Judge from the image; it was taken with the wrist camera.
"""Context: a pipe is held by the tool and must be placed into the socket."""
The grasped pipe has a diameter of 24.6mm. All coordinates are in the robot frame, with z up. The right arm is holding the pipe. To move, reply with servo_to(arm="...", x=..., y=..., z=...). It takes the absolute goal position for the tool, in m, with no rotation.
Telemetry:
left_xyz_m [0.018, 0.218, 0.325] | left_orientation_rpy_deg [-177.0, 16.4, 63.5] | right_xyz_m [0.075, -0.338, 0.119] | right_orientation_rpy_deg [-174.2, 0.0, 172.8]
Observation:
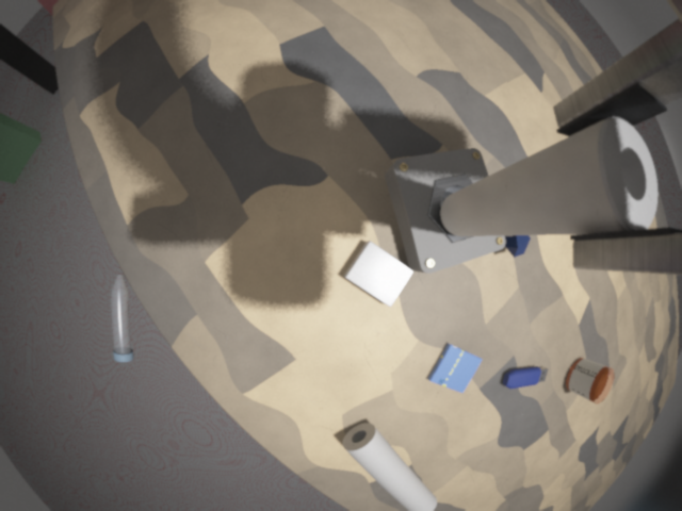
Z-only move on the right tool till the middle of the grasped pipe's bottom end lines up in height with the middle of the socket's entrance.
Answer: servo_to(arm="right", x=0.075, y=-0.338, z=0.113)
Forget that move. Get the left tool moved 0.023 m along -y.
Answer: servo_to(arm="left", x=0.018, y=0.195, z=0.325)
